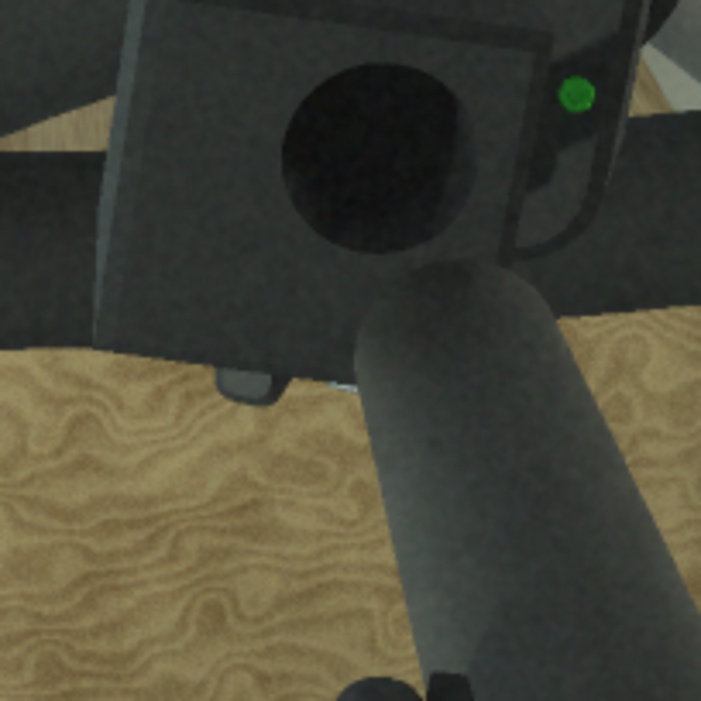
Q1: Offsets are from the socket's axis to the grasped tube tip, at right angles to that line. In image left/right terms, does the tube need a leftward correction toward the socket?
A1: Yes
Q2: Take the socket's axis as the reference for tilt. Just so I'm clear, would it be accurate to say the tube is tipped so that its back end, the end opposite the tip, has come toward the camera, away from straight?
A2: Yes
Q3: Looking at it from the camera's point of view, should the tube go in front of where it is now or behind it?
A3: front
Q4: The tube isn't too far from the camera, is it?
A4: Yes, it is.
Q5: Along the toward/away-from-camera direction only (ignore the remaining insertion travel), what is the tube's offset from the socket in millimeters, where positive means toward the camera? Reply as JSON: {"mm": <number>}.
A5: {"mm": -13}
